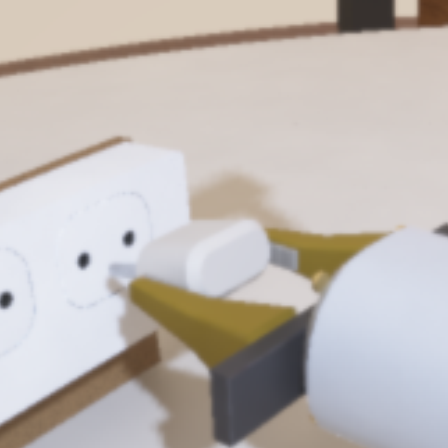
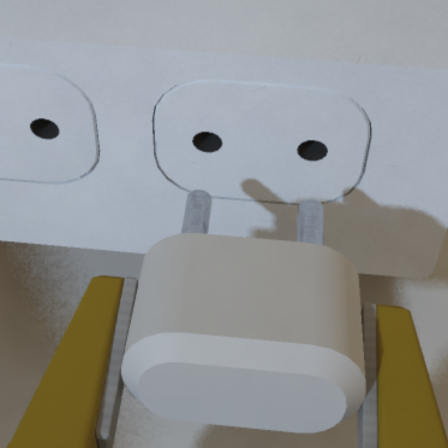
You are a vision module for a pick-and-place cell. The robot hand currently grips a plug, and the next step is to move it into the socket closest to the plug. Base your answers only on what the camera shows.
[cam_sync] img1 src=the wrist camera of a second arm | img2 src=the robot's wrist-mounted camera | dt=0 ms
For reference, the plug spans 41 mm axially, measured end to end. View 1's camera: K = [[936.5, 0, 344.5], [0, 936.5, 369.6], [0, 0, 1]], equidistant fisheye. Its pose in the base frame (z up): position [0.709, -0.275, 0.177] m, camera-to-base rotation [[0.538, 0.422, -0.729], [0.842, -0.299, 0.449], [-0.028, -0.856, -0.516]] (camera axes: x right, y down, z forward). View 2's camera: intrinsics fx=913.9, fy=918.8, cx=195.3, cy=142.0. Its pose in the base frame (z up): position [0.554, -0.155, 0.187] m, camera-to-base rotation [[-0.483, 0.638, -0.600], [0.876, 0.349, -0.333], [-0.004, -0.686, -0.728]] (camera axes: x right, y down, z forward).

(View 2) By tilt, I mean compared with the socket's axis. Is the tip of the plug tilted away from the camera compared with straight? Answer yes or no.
yes
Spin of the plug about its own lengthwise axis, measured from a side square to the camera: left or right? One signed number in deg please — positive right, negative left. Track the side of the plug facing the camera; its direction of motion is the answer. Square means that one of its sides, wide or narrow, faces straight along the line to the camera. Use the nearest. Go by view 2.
1
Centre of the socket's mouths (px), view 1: (106, 249)
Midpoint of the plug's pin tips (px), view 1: (135, 258)
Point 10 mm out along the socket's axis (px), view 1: (128, 255)
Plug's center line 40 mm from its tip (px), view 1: (232, 261)
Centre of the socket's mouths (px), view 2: (259, 146)
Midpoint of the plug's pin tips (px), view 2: (254, 202)
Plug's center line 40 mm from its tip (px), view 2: (241, 390)
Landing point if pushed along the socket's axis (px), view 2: (259, 146)
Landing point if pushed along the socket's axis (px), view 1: (107, 249)
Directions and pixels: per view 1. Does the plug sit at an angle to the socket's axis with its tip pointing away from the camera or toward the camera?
Away
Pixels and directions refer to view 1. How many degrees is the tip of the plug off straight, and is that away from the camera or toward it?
5°, away from the camera
